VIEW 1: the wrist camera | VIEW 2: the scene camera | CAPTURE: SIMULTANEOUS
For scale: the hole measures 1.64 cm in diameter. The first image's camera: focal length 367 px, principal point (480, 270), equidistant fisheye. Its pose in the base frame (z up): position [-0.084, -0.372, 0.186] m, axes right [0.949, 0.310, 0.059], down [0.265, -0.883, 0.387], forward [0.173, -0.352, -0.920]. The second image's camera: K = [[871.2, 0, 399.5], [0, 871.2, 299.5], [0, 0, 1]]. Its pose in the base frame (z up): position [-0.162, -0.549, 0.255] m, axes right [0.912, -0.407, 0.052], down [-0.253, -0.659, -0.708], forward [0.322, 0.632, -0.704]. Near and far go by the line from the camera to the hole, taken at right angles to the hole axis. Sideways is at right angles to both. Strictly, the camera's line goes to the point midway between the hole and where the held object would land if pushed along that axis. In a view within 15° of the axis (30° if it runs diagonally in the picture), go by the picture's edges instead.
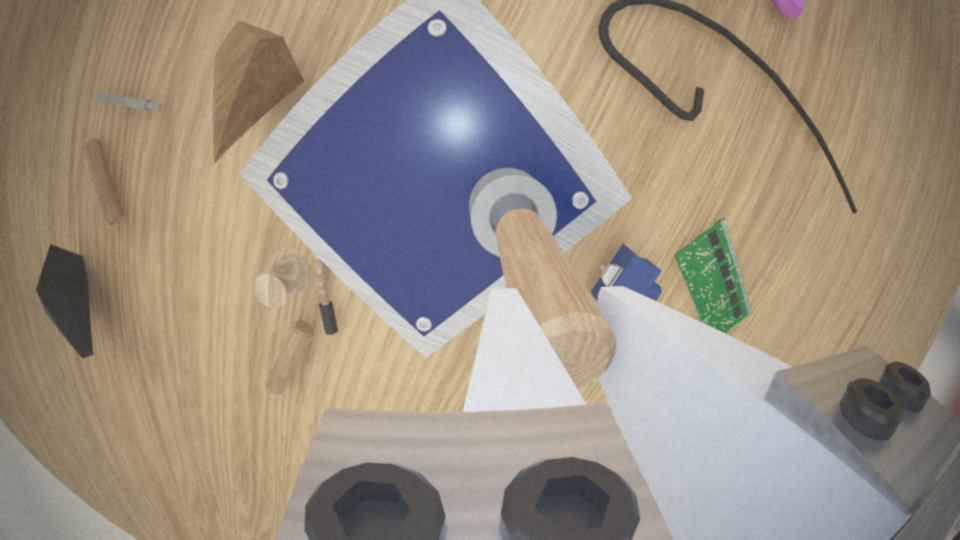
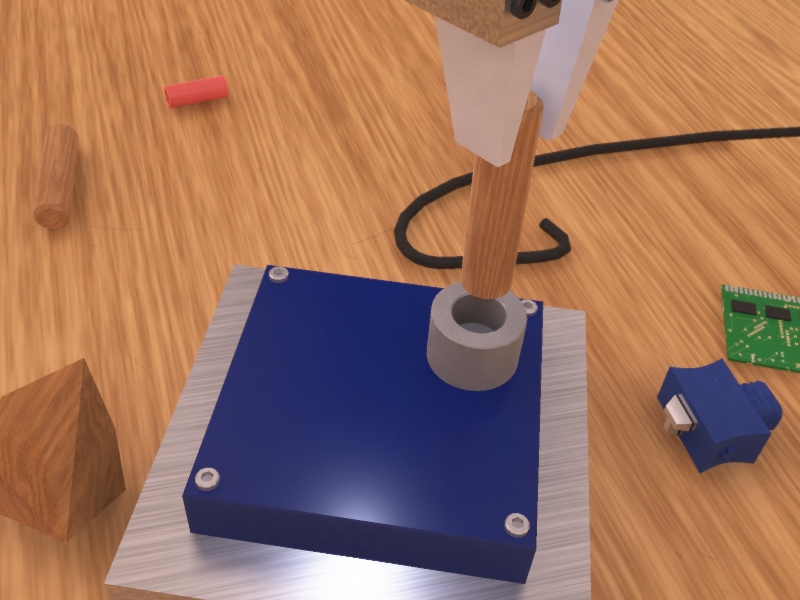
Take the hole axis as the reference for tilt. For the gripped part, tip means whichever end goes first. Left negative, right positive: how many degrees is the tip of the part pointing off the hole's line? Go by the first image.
2.0°
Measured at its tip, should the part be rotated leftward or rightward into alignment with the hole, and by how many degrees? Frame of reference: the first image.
Leftward, 2.0°
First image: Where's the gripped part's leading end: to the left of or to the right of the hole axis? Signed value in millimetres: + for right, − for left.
-0.5
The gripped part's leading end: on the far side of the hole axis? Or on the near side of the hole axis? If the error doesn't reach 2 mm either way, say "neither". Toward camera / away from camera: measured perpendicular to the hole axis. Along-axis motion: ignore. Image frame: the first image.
neither
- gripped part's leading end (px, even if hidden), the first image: (520, 231)
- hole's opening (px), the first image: (514, 218)
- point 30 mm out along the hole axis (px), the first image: (532, 248)
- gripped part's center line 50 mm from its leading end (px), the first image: (554, 316)
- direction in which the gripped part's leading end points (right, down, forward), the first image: [-0.02, -0.40, 0.92]
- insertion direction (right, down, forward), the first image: [-0.06, -0.39, 0.92]
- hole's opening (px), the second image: (479, 312)
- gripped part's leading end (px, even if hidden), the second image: (485, 284)
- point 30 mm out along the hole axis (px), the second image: (492, 236)
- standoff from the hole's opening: 12.1 mm
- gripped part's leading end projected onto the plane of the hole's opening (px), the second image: (480, 313)
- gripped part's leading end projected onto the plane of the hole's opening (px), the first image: (514, 220)
